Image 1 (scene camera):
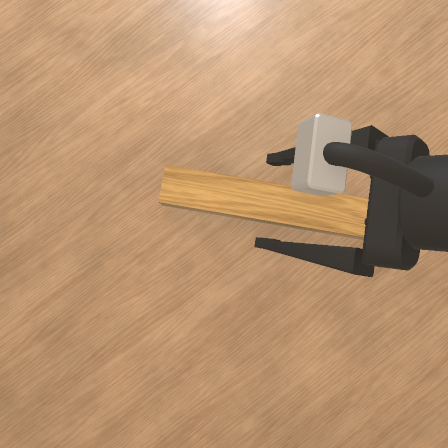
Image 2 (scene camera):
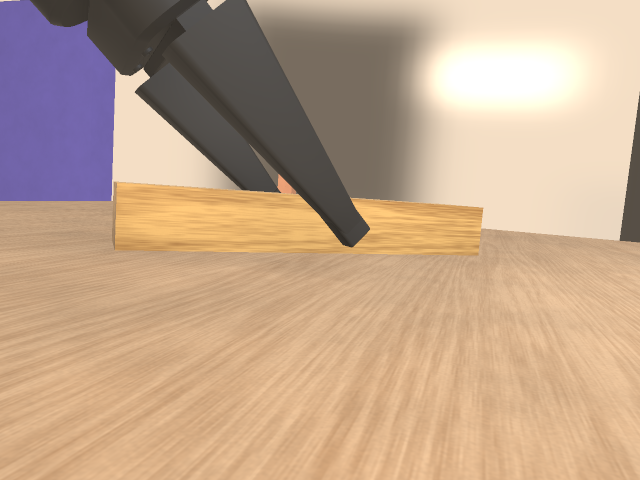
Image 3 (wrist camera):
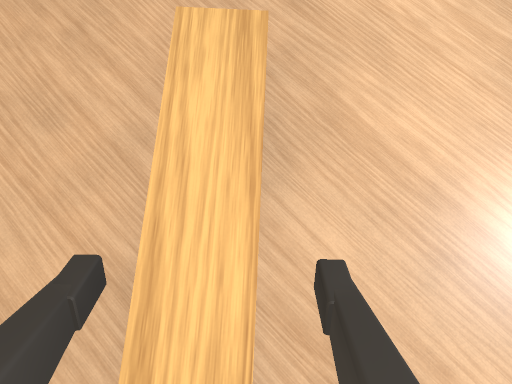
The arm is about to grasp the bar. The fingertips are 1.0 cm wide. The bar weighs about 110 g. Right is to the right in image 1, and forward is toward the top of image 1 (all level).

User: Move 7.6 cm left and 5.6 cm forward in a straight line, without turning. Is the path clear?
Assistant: No.
